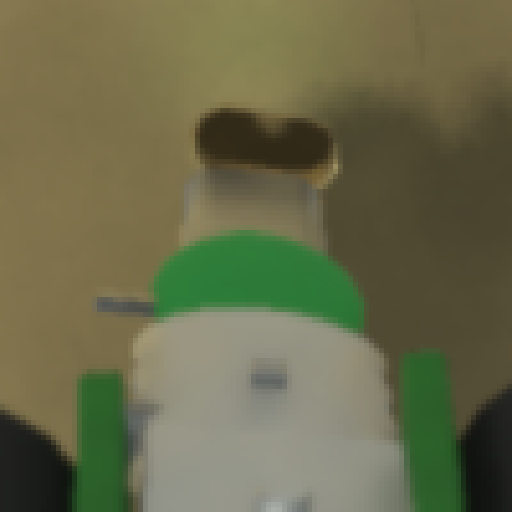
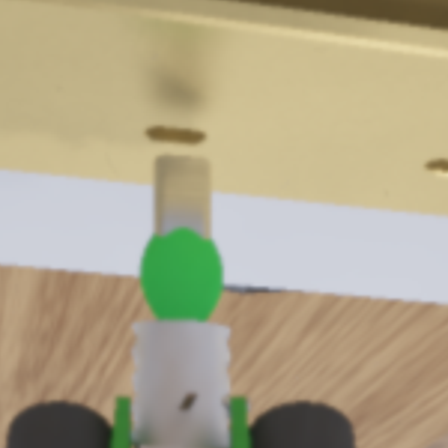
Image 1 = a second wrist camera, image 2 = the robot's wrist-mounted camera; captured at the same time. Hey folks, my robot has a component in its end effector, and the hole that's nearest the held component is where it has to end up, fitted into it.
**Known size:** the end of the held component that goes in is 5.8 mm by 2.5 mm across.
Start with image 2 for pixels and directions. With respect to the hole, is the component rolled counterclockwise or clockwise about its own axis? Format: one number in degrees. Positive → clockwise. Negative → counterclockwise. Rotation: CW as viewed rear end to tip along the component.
-4
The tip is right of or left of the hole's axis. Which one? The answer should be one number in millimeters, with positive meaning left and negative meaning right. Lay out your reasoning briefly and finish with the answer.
Tip at (182, 161), hole at (175, 136)
Gap along the axis ≈ 3.3 mm
Pushed straight in, it lands at (182, 130)
Its miss has a component of 6.6 px right
Scale that way ≈ 10.05 px/mm
Offset = 6.6 / 10.05 = 0.7 mm
Answer: -0.7
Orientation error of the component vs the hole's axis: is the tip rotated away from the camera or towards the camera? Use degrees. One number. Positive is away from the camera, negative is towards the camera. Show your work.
Tip at (182, 161)
20 mm back along its center line: (181, 354)
If it were straight, that would be at (182, 354)
The difference has a component of 0.3 px away from the camera
At about 3.47 px/mm, that's 0.3 / 3.47 = 0.1 mm
Its rear end leans asin(0.1 / 20) = 0° that way
Answer: 0
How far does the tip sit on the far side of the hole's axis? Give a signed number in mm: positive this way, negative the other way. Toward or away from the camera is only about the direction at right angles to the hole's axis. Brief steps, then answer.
Image 2: tip at (182, 161), hole at (175, 136)
Image 1: tip at (251, 199), hole at (264, 149)
Let g be the gap along the axis, d the offset away from image 2's camera, and s the offset to the right in image 2
s ≈ 0.7 mm
In image 2 it looks 2.4 mm out along the axis: 0.87 g + 0.49 d = 2.4
In image 1 it looks 1.9 mm out along the axis: 0.31 g - 0.95 d - 0.02 s = 1.9
Solving: g = 3.3 mm, d = -0.9 mm
Answer: -0.9
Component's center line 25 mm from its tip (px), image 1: (264, 449)
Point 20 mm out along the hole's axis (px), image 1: (275, 326)
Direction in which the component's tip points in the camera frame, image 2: [0.00, -0.98, 0.20]
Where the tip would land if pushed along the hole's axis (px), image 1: (250, 173)
